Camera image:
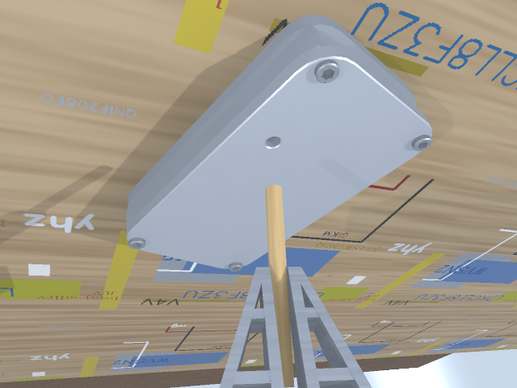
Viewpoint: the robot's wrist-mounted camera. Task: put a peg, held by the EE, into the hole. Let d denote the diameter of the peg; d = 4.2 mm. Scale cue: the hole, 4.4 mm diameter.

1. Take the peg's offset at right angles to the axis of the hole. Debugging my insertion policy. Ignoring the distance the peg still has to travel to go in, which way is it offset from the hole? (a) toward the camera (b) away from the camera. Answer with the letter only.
a
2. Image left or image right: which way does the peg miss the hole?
Image left
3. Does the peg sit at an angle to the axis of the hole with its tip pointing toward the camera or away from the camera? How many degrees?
Toward, 10 degrees
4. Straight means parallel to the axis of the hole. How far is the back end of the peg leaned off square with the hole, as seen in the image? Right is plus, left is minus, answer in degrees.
-9°
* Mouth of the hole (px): (273, 142)
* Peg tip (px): (273, 188)
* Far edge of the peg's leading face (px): (274, 191)
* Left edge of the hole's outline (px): (265, 144)
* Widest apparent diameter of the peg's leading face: 16 px
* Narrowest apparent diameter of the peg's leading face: 7 px
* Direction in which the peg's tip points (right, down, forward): [-0.03, -0.91, 0.41]
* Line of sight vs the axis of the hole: 49 degrees
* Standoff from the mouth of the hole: 18.6 mm
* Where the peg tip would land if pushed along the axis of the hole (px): (261, 135)
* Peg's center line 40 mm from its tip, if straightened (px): (309, 350)
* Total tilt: 13 degrees
